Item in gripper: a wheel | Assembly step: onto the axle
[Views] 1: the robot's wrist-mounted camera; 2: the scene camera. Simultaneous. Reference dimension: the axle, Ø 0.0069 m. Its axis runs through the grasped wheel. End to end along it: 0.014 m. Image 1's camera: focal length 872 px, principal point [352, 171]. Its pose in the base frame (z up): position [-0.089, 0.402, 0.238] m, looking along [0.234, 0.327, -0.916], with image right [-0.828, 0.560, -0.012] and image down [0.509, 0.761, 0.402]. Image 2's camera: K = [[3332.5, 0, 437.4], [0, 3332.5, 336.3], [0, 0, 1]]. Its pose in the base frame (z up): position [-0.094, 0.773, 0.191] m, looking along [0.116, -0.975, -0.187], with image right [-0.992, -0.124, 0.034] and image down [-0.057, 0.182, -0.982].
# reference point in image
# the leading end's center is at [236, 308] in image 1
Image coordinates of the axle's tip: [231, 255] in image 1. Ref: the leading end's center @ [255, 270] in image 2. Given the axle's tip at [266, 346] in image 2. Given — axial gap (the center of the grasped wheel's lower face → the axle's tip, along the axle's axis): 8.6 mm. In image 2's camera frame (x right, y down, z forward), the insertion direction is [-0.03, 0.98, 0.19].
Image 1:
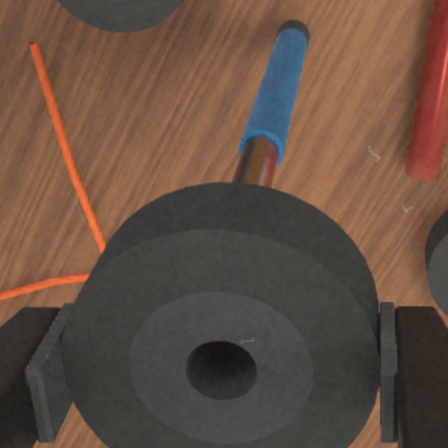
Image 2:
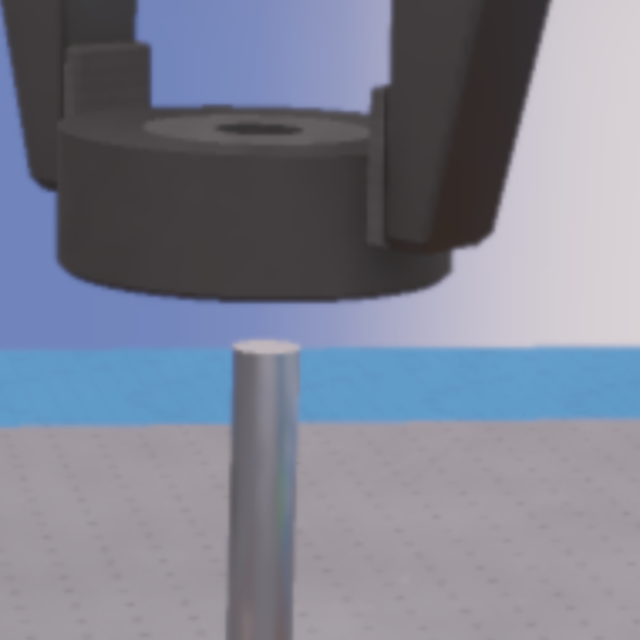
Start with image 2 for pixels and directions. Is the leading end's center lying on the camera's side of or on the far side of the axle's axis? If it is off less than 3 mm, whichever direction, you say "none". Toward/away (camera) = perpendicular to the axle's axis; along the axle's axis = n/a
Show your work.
Image 2: leading end at [255, 270], axle at [266, 346]
Image 1: leading end at [236, 308], axle at [231, 255]
Let g be the gap along the axis, d the offset away from image 2's camera, and s the offset to the right in image 2
s ≈ -1.3 mm
In image 2 it looks 7.7 mm out along the axis: 0.98 g + 0.19 d = 7.7
In image 1 it looks 2.7 mm across the axis (right is positive): -0.87 d + 0.49 s = 2.7
Solving: g = 8.6 mm, d = -3.8 mm
So: Camera's side
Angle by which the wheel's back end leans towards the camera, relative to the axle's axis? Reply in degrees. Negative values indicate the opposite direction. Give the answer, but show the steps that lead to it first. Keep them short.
If it were straight, the wheel would be seen about 80° from end-on
It's seen about 80° from end-on
Its back end leans 80 - 80 = 0°
So: 0
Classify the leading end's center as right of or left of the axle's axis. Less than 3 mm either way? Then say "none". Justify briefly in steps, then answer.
Leading end at [255, 270], axle at [266, 346]
Gap along the axis ≈ 8.6 mm
Pushed straight on, it lands at [253, 353]
Its miss has a component of 13.2 px left
Scale that way ≈ 9.87 px/mm
Offset = 13.2 / 9.87 = 1.3 mm
So: none
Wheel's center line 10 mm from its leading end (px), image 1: [226, 350]
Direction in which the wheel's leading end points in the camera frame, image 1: [0.01, -0.40, 0.92]
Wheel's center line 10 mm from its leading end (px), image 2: [257, 171]
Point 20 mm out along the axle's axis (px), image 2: [271, 152]
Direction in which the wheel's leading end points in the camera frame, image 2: [-0.03, 0.98, 0.18]
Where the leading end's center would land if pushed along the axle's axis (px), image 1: [244, 277]
